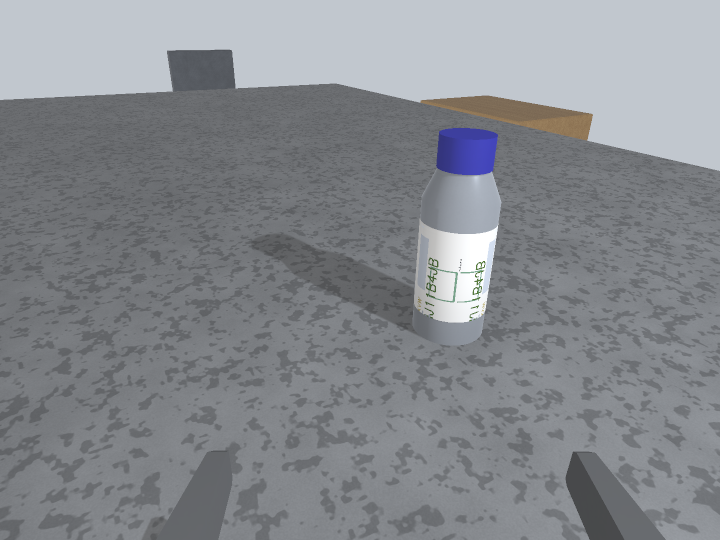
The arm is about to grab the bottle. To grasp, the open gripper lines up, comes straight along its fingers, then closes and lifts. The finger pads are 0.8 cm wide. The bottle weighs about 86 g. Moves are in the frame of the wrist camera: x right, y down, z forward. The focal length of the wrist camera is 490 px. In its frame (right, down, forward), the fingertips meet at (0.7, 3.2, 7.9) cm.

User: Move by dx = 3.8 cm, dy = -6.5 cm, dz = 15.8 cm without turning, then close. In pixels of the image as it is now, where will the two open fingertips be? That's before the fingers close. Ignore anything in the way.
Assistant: (394, 199) and (507, 200)

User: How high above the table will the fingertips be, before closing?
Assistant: 8.1 cm

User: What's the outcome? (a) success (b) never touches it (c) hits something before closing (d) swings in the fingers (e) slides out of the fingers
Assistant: e

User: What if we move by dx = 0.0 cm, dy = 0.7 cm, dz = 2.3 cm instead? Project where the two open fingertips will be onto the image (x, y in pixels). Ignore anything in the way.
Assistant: (259, 455) and (522, 456)

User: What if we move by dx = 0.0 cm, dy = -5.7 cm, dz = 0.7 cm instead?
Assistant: (240, 122) and (552, 126)
